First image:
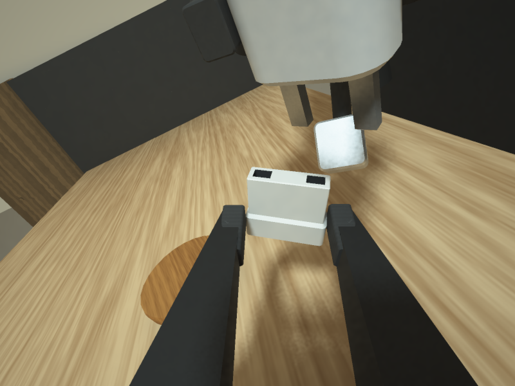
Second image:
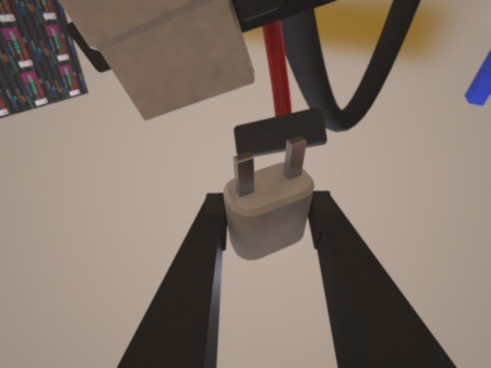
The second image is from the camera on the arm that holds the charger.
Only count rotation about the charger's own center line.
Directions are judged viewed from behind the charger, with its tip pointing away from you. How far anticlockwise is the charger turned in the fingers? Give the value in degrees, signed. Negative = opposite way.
-24
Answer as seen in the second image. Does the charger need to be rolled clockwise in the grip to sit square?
yes
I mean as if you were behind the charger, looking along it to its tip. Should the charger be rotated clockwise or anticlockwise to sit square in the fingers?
anticlockwise
